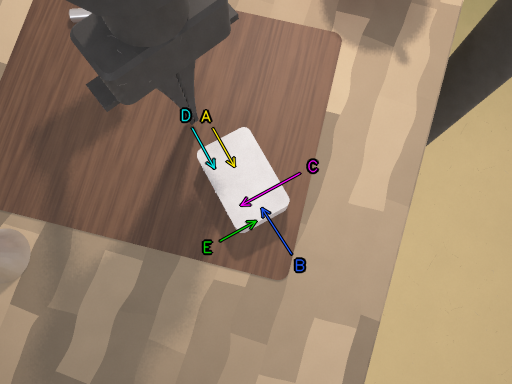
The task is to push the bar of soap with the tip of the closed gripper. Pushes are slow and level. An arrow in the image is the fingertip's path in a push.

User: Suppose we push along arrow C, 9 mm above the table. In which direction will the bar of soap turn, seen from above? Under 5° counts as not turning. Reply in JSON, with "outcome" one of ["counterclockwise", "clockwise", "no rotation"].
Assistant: {"outcome": "clockwise"}
